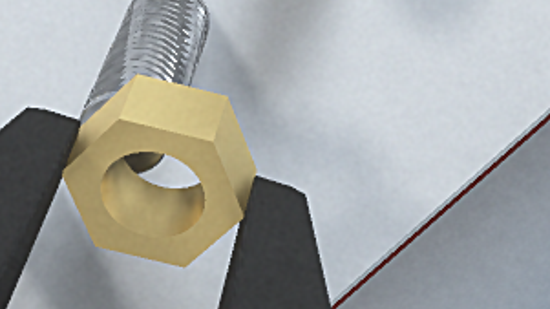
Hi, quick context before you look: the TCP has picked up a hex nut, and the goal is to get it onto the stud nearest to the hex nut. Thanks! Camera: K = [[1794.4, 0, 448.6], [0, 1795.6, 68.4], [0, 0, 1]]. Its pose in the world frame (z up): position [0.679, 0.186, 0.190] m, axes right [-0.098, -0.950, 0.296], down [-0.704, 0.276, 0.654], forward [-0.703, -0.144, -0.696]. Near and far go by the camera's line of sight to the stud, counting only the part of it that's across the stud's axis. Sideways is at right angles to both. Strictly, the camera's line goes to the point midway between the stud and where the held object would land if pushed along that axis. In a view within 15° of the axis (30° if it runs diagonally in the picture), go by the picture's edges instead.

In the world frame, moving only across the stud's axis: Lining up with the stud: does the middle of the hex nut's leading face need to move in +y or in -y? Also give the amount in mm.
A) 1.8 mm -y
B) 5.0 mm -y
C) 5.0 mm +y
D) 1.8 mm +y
C
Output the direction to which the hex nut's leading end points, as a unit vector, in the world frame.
[-0.24, -0.33, -0.92]
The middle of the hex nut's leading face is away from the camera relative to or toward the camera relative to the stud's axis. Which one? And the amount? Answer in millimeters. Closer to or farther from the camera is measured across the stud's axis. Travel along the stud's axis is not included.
Toward, 2.1 mm
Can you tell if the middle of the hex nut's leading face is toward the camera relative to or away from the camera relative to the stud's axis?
Toward
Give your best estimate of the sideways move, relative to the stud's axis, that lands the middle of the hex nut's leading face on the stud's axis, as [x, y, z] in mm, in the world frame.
[0.4, 5.0, -1.6]
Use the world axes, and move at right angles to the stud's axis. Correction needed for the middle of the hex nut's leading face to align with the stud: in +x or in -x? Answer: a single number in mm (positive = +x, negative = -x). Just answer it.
0.4
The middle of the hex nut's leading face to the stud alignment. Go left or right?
Left
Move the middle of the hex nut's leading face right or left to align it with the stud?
Left
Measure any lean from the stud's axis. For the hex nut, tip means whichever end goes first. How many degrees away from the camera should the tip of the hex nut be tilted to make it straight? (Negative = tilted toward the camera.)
8°
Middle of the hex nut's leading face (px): (169, 146)
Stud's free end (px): (122, 136)
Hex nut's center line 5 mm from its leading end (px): (159, 174)
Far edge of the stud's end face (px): (108, 174)
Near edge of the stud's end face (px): (136, 97)
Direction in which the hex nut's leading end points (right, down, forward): [0.06, -0.52, 0.85]
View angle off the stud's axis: 29 degrees
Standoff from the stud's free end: 2.6 mm
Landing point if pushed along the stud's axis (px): (173, 135)
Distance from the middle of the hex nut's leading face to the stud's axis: 5.3 mm
